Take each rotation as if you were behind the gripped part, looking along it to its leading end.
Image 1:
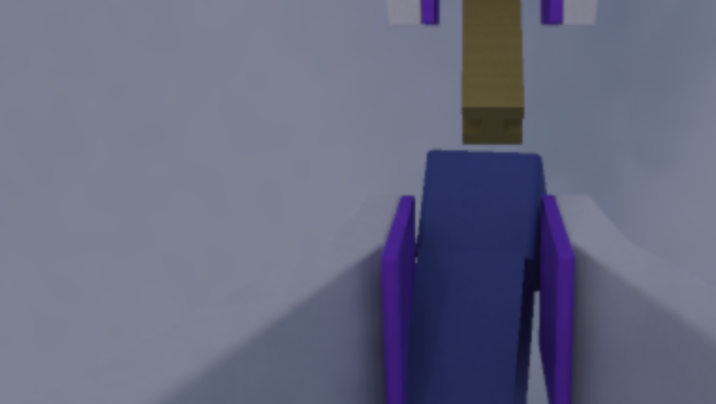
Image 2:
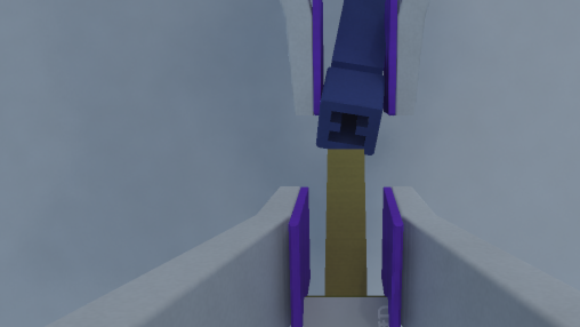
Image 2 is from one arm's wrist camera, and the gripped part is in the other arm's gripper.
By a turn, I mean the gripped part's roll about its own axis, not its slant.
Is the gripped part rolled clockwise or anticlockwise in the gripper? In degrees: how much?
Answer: 7 degrees anticlockwise

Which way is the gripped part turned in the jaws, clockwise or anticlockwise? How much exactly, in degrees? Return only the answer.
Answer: 7 degrees anticlockwise
